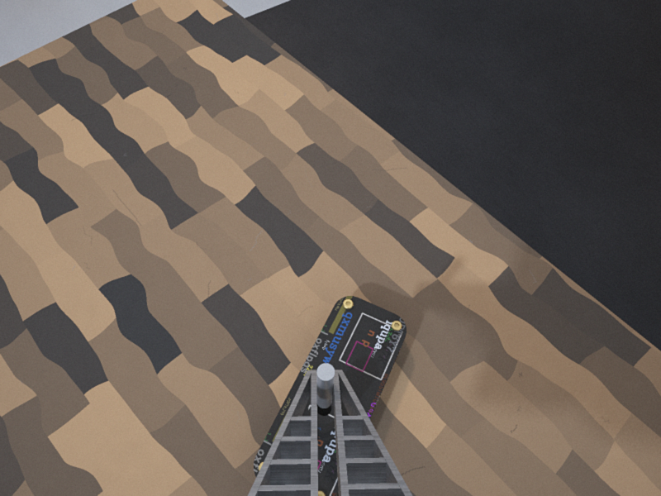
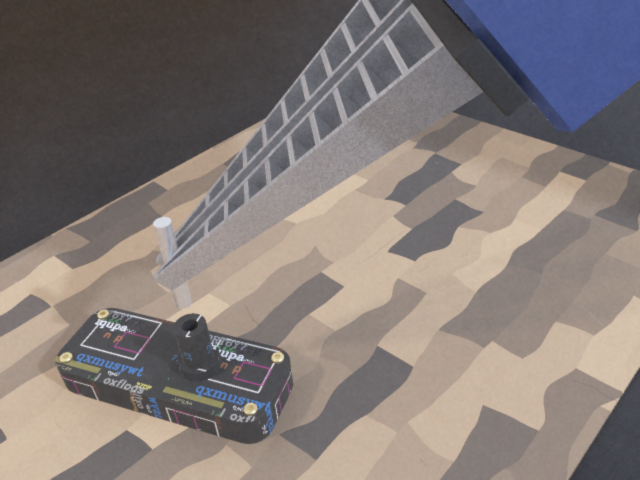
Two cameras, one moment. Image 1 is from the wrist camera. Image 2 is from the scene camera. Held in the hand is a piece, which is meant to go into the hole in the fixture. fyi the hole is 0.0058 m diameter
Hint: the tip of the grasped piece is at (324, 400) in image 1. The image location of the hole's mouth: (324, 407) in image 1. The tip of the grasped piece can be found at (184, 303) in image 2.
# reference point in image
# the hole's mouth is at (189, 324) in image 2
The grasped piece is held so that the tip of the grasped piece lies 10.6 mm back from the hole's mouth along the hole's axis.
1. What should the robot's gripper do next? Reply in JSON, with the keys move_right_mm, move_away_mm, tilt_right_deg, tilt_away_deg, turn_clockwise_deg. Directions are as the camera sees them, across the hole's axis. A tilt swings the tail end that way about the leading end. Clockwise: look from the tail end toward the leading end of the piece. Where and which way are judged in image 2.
{"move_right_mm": 0.0, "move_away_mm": 0.0, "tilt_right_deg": 0, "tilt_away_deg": 0, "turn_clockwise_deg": 0}
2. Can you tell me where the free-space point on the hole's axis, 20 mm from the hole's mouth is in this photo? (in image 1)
(324, 393)
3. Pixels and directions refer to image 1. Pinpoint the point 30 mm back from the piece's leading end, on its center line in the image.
(325, 376)
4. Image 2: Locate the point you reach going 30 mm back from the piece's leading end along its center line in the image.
(165, 233)
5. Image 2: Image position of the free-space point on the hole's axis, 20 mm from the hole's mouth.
(178, 282)
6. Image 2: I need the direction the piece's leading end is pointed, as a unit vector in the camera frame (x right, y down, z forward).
[0.06, 0.78, 0.62]
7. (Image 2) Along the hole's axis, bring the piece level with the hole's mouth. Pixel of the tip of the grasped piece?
(189, 325)
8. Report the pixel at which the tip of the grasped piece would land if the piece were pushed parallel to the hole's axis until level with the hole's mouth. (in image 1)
(323, 407)
